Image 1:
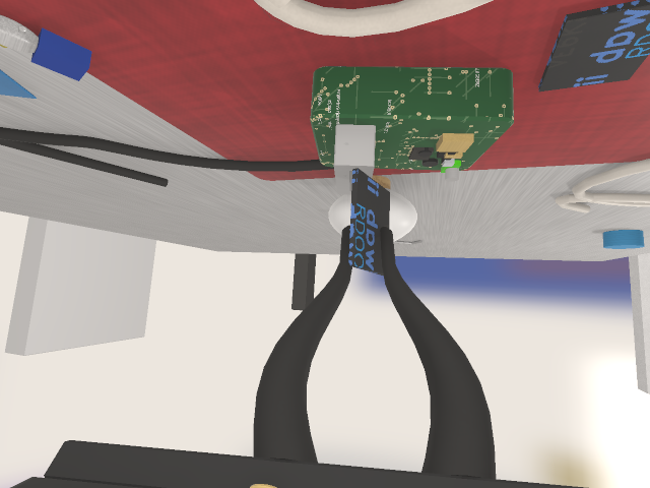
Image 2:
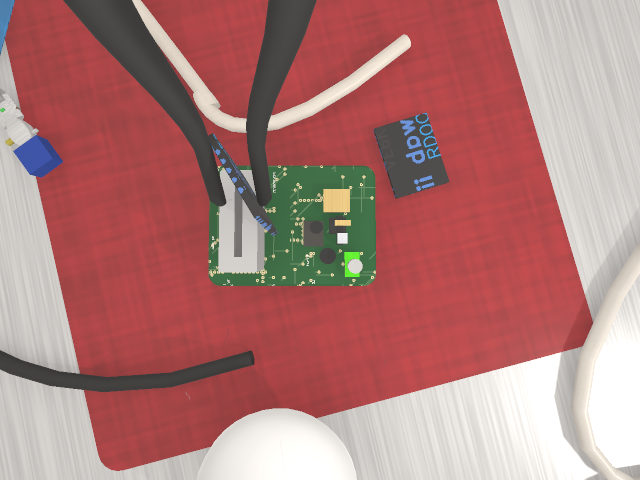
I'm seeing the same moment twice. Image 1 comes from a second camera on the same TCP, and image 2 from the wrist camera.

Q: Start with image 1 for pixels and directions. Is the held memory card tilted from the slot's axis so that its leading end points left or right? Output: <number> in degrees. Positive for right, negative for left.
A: 0

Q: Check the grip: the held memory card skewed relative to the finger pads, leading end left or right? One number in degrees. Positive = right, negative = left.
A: 0

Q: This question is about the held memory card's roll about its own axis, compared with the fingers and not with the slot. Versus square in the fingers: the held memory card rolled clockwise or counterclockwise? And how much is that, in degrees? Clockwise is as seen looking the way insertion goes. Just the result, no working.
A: counterclockwise, 32°

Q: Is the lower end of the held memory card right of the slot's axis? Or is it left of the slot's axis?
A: right

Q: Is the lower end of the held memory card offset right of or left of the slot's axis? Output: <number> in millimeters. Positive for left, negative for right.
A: -6.9

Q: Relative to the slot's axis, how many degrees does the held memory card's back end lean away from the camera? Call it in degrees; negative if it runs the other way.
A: -5

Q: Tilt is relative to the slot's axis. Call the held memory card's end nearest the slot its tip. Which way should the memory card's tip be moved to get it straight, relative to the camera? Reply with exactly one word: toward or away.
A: toward

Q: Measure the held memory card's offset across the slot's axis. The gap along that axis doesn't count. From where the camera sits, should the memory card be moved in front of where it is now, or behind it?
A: behind

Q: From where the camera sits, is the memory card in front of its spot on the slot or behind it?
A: in front

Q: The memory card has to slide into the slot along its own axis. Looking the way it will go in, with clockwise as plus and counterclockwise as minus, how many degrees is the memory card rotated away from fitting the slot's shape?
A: -32°

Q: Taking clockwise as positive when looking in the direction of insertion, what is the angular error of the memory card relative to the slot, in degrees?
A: -32°

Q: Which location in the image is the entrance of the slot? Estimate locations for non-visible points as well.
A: [353, 182]

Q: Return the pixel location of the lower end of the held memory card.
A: [372, 181]

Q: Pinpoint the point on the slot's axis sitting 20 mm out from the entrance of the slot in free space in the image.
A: [350, 235]

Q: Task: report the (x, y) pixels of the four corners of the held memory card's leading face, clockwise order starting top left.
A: [352, 168], [358, 167], [389, 191], [384, 192]

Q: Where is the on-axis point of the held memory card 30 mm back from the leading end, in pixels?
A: [370, 265]

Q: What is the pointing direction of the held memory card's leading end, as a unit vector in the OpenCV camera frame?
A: [0.05, -0.97, 0.23]

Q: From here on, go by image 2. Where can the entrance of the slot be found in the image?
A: [238, 220]

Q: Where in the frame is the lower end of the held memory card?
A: [257, 204]

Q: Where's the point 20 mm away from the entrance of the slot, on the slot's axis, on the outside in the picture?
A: [220, 214]

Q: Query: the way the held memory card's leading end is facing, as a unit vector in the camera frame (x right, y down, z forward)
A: [-0.01, 0.14, 0.99]

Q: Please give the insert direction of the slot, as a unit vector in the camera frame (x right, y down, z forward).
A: [0.00, 0.05, 1.00]

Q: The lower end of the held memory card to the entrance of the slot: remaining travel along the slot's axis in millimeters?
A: 1.1 mm

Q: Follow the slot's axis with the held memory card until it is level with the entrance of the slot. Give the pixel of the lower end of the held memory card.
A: [258, 205]

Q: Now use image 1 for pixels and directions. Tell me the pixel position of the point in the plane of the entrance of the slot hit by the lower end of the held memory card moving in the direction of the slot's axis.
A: [372, 178]
